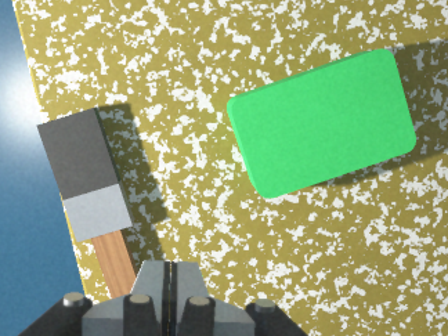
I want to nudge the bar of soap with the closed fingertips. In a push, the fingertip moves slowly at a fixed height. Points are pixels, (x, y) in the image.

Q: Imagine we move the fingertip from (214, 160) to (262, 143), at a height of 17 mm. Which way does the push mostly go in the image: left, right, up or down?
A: right

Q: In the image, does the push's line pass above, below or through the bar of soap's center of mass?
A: Through it

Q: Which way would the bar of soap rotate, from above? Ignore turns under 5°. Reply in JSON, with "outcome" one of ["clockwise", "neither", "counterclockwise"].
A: {"outcome": "neither"}
